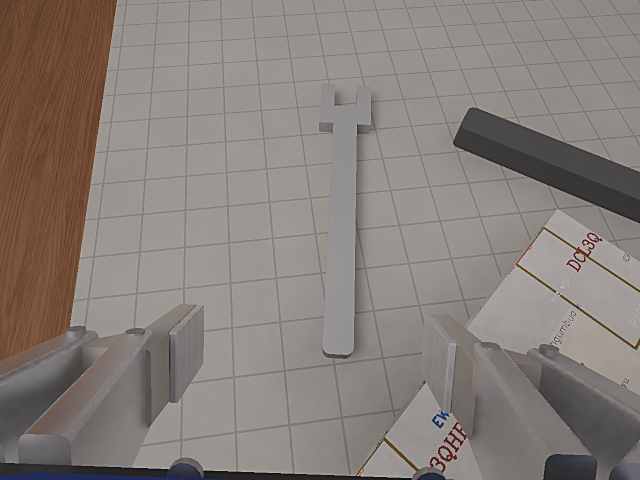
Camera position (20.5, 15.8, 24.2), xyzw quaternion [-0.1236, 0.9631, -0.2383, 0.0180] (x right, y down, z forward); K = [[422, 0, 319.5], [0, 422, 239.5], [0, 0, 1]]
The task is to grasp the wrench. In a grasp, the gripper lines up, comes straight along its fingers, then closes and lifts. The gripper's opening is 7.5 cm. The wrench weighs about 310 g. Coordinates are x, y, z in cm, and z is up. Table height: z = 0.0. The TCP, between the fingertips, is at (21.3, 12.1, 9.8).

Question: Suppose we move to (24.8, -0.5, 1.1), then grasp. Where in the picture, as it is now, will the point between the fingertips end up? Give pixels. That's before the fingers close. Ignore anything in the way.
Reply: (309, 177)

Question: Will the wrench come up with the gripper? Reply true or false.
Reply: true

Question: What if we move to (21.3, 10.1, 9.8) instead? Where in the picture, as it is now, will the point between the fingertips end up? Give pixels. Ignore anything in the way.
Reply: (327, 284)

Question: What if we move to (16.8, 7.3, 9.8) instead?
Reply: (459, 248)

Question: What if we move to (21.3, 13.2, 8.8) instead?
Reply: (305, 375)

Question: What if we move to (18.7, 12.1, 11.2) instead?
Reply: (394, 347)
